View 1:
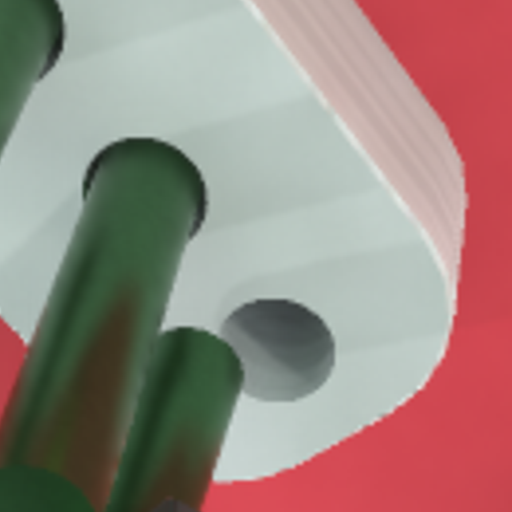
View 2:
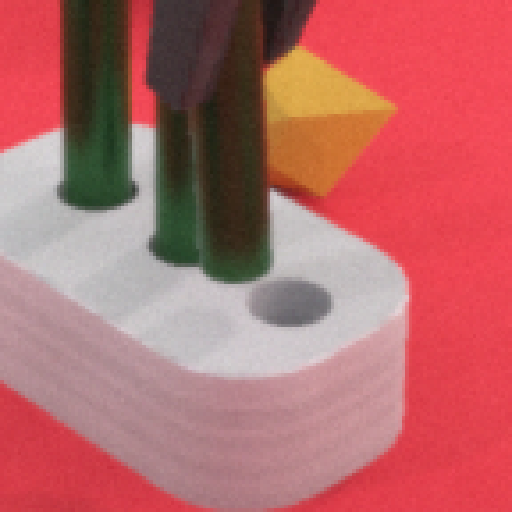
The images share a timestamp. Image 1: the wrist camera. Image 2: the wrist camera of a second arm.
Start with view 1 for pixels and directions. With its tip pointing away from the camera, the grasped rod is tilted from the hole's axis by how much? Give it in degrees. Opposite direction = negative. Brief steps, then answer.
If it were straight, the grasped rod would be seen about 35° from end-on
It's seen about 38° from end-on
Its tail end leans 38 - 35 = 3° further from the camera, so its tip points nearer to the camera
=> -3
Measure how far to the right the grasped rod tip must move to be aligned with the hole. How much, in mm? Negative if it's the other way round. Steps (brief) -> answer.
Tip at (192, 371), hole at (275, 351)
Gap along the axis ≈ 5.1 mm
Pushed straight in, it lands at (202, 336)
Its miss has a component of 74.3 px to the left
Scale that way ≈ 11.97 px/mm
Offset = 74.3 / 11.97 = 6.2 mm
=> +6.2
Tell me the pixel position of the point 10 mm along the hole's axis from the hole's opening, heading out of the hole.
(259, 421)
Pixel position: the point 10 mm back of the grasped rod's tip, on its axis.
(165, 447)
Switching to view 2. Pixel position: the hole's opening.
(289, 302)
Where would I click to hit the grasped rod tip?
(236, 262)
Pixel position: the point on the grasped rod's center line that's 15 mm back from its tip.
(230, 152)
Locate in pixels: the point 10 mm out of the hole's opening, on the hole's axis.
(291, 228)
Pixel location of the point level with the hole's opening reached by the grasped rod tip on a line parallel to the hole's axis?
(235, 300)
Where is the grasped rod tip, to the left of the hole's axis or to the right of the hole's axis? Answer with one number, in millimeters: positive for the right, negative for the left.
-6.2
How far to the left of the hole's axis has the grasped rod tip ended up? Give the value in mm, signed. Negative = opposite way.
+6.2
